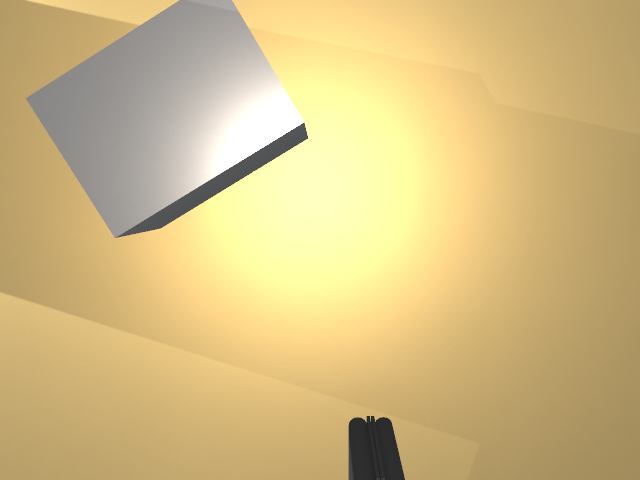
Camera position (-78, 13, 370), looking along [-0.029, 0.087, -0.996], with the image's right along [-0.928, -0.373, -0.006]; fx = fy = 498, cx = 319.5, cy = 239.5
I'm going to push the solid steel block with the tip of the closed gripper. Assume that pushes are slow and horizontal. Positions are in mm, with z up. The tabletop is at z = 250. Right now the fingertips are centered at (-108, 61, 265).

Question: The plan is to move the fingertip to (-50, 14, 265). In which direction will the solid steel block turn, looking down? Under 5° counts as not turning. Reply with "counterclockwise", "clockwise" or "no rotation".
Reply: no rotation

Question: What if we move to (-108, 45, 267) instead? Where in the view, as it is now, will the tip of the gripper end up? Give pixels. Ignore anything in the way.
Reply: (399, 385)

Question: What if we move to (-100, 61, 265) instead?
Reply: (335, 435)

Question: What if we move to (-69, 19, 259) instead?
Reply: (275, 203)
